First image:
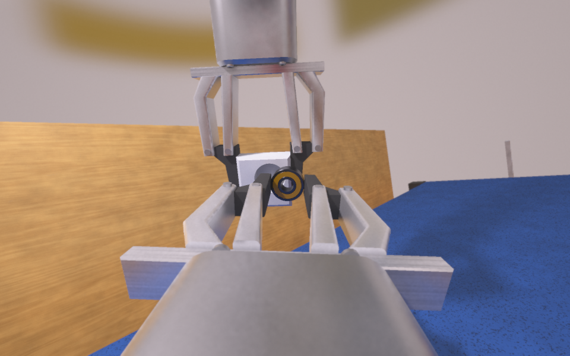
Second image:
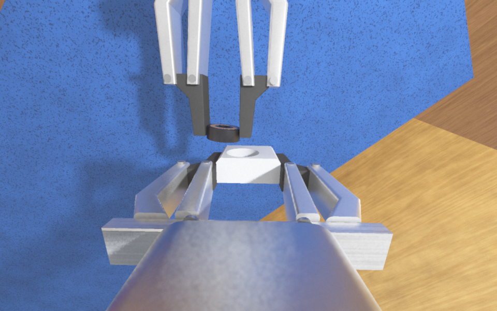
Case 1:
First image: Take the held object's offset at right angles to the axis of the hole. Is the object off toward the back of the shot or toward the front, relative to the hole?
Toward the front
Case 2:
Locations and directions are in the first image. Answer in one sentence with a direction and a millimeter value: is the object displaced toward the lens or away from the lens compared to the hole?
It is displaced 2.5 mm toward the lens.
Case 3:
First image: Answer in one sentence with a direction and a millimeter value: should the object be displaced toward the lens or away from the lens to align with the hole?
It should be displaced 2.5 mm away from the lens.
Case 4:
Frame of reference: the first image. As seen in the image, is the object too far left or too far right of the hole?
Too far right
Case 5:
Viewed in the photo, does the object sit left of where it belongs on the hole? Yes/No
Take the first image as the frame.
No
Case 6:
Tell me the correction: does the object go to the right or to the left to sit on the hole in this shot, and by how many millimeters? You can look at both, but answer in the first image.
To the left, 13.5 millimeters
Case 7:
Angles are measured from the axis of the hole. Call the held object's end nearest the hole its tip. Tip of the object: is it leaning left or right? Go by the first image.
Right.
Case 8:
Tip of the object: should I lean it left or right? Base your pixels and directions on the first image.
Left.
